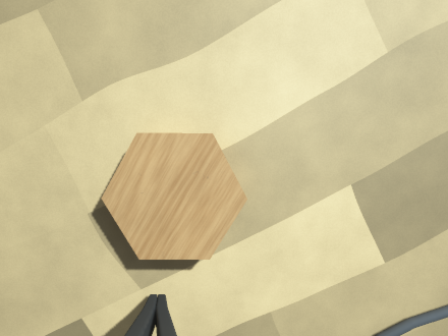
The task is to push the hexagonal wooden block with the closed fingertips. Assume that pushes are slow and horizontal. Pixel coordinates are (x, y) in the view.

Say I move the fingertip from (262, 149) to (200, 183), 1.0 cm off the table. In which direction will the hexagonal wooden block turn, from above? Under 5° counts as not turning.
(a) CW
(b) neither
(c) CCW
b
